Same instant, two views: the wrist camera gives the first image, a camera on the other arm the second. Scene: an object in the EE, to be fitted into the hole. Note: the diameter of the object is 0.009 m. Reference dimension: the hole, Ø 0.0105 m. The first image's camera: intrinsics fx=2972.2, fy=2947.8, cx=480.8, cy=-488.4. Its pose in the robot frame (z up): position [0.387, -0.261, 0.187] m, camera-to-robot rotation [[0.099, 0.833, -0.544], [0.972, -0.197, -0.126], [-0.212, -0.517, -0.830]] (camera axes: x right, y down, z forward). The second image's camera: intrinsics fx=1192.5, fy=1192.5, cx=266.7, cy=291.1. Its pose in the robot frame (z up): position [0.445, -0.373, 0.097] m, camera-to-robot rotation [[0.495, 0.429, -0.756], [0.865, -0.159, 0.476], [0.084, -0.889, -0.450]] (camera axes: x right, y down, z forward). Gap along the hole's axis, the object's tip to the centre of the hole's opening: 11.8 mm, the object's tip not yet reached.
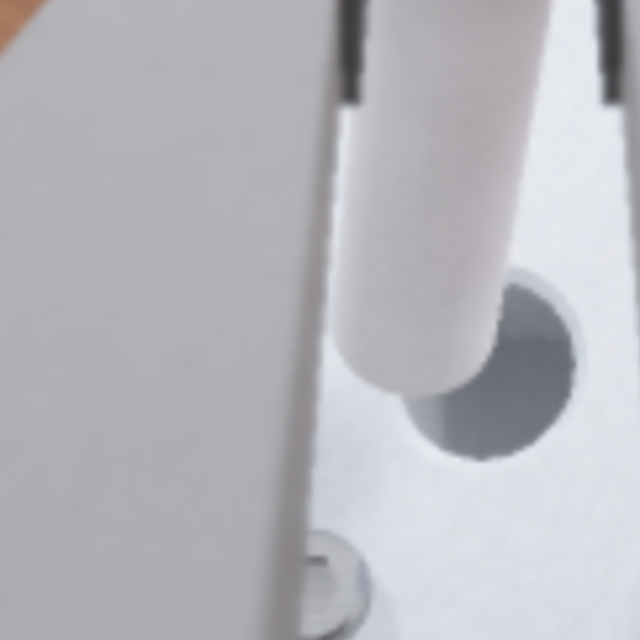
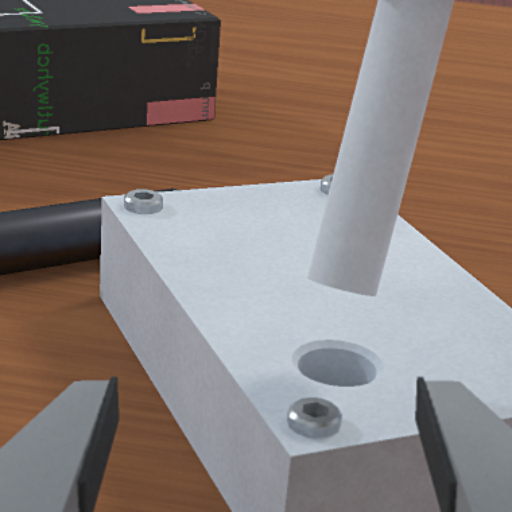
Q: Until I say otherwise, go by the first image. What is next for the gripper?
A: Tilt the object's upper end 17° left and 14° down in the image, pivoting on its tip. Shift the object 1 mm right and 1 mm up in the image. Then push it straight in.
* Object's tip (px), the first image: (413, 322)
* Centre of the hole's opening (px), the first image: (483, 365)
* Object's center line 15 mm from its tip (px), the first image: (434, 168)
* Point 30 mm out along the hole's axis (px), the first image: (354, 198)
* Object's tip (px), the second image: (341, 286)
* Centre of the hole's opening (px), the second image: (337, 362)
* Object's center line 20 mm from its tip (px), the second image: (381, 131)
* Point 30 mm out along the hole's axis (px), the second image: (365, 147)
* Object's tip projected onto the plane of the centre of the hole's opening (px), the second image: (331, 366)
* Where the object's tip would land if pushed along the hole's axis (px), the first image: (460, 380)
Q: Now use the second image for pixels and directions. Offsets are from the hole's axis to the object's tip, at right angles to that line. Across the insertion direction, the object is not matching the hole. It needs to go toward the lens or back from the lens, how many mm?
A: Back from the lens, 1 mm.
